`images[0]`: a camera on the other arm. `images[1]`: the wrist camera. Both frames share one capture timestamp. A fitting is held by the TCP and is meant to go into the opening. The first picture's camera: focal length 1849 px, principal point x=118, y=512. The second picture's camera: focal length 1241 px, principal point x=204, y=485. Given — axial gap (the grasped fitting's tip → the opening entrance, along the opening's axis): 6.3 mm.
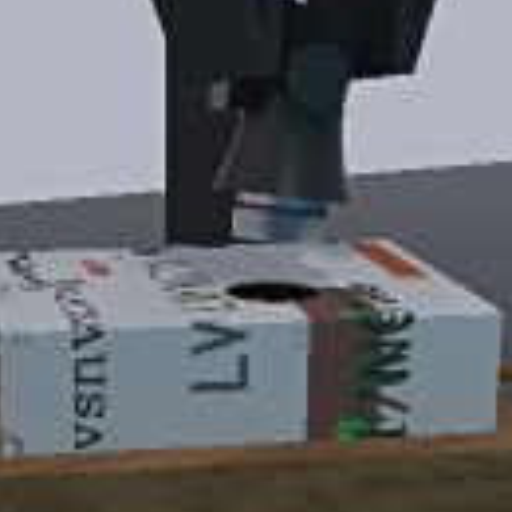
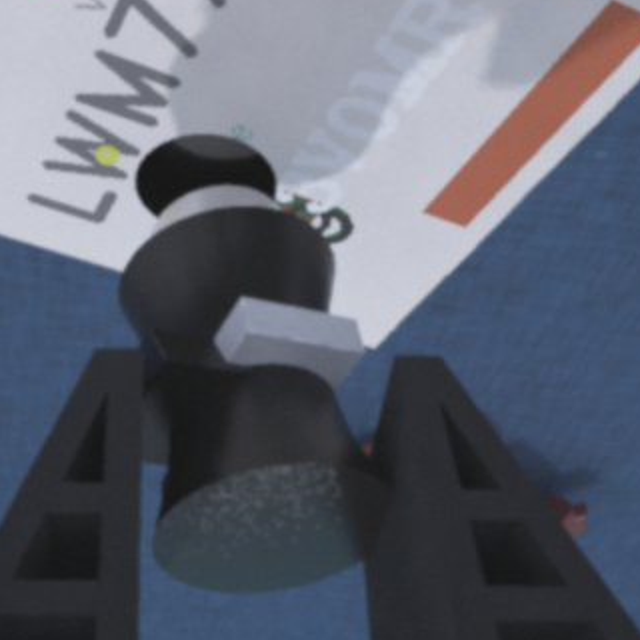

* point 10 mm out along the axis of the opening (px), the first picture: x=274, y=214
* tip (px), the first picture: x=276, y=241
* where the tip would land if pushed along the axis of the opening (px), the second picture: x=220, y=178
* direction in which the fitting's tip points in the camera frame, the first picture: [-0.11, 0.98, 0.19]
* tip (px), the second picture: x=218, y=234
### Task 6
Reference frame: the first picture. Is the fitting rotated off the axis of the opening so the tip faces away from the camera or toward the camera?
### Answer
toward
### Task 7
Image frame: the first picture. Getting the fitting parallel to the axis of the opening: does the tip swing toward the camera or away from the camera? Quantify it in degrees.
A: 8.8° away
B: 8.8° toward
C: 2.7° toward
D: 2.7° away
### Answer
A
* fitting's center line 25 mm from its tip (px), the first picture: x=302, y=41
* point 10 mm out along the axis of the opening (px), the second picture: x=200, y=277
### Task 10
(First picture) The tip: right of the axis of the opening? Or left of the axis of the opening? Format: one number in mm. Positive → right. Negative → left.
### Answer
+0.4
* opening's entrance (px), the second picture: x=205, y=186
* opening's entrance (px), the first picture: x=271, y=291
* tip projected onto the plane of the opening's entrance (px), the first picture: x=275, y=289
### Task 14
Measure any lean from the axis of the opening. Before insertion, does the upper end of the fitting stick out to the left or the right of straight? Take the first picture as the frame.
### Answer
right
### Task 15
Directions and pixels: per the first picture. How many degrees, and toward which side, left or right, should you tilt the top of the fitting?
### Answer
5.9 degrees, left
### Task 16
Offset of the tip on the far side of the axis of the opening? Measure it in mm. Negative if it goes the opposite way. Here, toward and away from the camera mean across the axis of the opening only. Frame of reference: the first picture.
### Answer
+1.6
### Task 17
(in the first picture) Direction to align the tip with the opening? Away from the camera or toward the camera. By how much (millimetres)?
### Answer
toward, 1.6 mm
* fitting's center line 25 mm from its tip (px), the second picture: x=266, y=485
